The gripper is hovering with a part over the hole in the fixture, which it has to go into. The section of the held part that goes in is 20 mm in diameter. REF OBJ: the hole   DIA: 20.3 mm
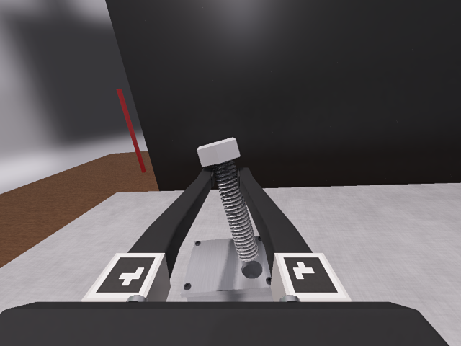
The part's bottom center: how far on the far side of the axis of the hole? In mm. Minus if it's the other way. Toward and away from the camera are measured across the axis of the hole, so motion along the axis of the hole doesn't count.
-1.5
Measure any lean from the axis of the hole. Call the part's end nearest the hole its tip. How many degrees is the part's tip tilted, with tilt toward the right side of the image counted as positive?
10°
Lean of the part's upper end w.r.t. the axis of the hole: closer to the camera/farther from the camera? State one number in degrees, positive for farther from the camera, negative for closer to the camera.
+11
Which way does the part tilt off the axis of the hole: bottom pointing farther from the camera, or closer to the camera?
closer
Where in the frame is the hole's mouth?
(251, 269)
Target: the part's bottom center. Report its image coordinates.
(248, 254)
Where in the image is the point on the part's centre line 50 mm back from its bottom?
(234, 204)
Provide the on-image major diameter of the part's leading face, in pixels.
20 px
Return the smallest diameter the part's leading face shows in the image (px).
12 px
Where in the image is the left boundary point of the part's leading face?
(239, 256)
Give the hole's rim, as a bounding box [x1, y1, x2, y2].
[241, 260, 262, 278]
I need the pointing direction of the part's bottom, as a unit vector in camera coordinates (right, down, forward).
[0.27, 0.95, 0.17]
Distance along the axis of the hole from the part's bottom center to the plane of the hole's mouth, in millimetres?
19.7 mm
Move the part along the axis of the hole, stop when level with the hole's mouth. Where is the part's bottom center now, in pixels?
(250, 270)
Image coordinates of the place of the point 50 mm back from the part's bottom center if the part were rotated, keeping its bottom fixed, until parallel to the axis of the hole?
(244, 207)
